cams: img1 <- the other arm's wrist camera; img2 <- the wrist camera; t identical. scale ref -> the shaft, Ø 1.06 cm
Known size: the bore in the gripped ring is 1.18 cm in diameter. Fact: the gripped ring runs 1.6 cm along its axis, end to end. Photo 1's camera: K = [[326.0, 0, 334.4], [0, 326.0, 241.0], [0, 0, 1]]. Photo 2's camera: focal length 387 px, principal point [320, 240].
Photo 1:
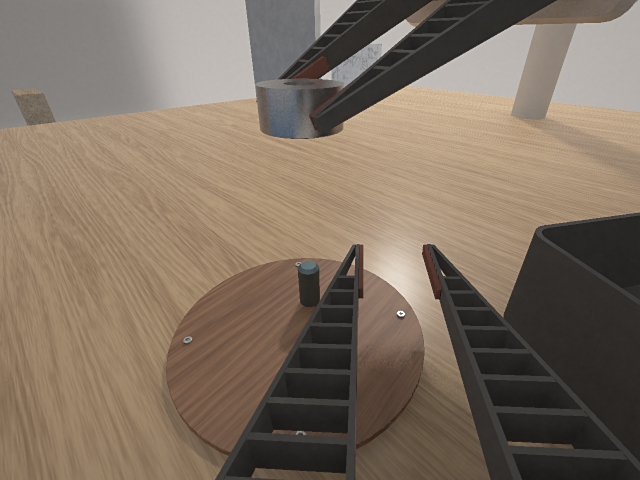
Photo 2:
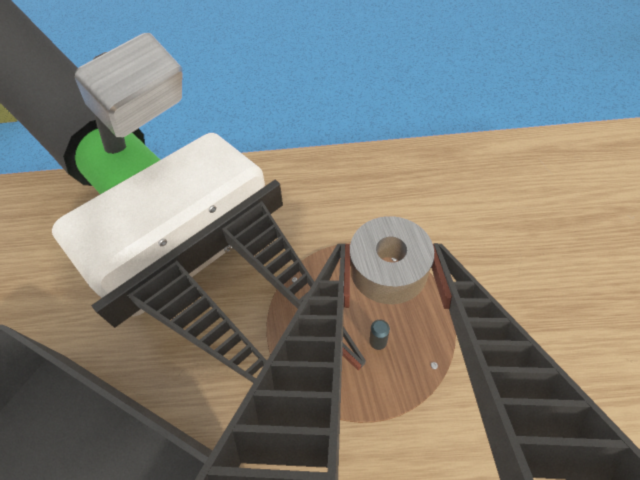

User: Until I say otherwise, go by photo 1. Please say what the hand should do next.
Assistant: It's lined up and straight, so slide it straight on.
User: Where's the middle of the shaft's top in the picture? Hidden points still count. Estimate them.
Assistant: [308, 265]
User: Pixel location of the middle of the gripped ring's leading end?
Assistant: [302, 128]
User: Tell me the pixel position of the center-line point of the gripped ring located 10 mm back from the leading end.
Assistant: [300, 100]
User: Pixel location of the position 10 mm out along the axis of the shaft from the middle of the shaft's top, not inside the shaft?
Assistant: [307, 247]
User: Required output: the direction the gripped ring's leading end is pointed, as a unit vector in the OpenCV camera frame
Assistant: [0.00, 0.85, 0.53]
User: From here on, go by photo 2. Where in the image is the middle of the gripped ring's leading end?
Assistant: [388, 269]
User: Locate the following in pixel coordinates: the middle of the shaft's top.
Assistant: [380, 327]
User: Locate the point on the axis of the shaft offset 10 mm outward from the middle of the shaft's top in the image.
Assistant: [381, 320]
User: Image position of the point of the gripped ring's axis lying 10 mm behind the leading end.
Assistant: [390, 256]
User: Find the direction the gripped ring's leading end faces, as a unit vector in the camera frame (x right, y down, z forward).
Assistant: [0.07, 0.56, 0.82]
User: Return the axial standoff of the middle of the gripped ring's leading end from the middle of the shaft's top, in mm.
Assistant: 65
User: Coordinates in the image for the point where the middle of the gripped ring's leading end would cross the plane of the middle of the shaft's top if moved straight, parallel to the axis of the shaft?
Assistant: [380, 327]
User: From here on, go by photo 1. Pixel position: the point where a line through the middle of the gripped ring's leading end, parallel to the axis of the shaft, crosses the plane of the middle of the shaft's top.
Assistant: [308, 264]
